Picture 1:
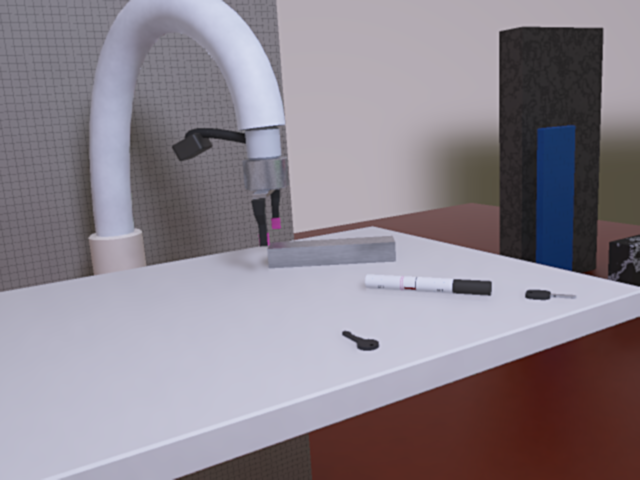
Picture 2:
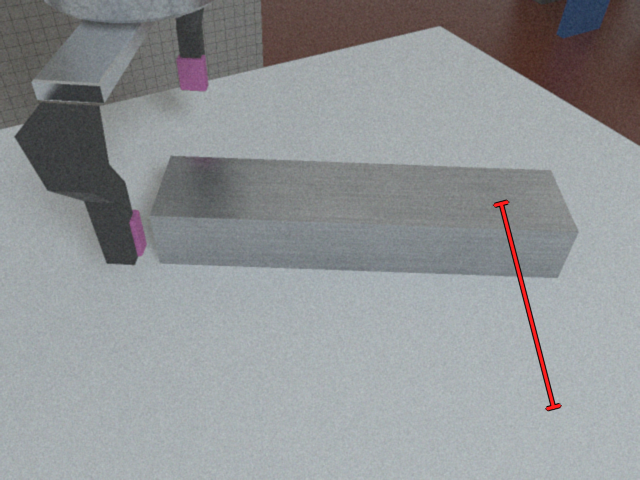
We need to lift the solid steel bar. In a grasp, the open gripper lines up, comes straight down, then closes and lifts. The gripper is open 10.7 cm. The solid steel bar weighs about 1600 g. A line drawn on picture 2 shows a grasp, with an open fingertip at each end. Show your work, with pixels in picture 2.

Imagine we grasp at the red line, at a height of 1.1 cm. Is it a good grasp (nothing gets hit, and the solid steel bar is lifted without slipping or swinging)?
Open fingertips: (553, 407) and (501, 203)
Way in: a finger hits the solid steel bar at (494, 169).
Answer: No.
